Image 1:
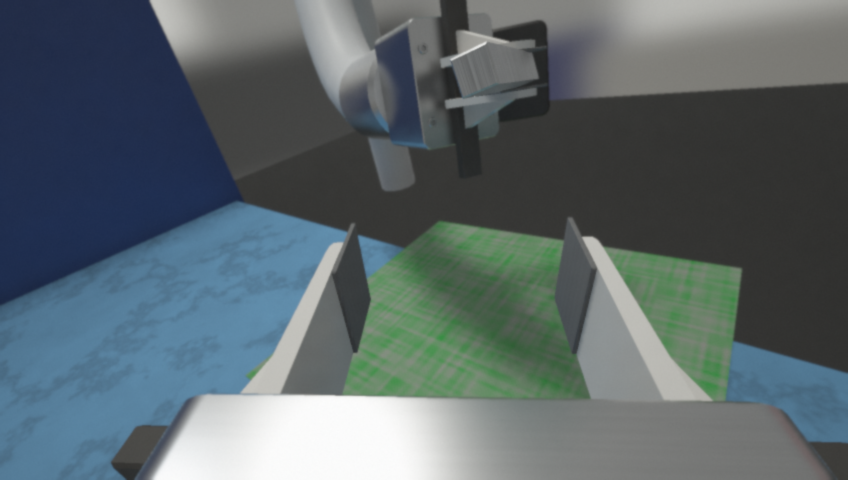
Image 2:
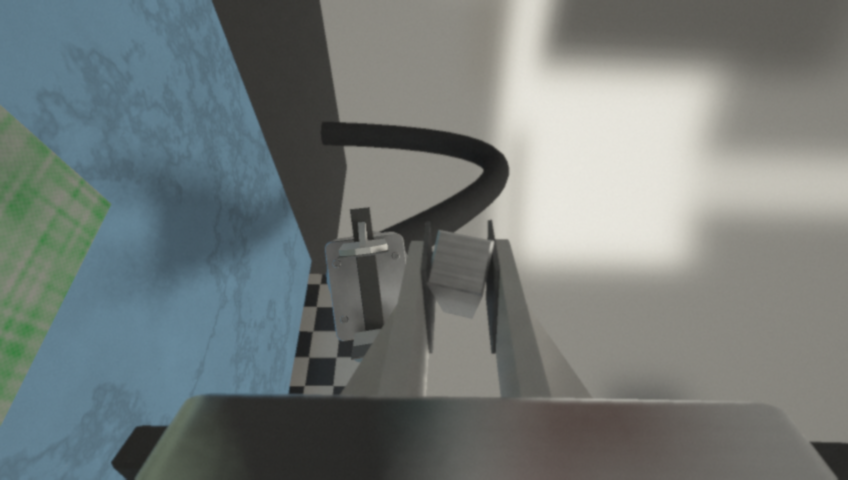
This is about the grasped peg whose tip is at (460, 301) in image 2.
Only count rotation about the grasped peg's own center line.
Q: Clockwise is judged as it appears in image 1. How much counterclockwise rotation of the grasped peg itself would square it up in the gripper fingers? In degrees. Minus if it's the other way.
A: -13.2
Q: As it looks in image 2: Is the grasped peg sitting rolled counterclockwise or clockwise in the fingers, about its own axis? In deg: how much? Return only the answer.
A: 13.2° clockwise
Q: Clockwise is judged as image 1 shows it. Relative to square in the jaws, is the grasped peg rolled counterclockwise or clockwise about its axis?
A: counterclockwise
